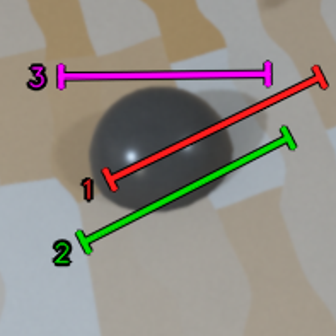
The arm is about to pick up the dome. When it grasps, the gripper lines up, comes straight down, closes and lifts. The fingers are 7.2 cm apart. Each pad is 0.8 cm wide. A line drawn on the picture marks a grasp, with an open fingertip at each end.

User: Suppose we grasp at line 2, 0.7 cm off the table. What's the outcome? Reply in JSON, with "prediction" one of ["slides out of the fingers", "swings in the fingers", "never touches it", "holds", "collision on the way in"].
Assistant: {"prediction": "slides out of the fingers"}
